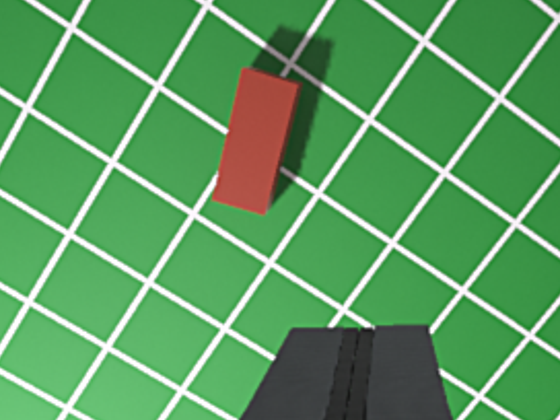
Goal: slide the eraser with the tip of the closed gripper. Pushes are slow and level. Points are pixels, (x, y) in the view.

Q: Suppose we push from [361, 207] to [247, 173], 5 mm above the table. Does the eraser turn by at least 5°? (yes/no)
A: yes
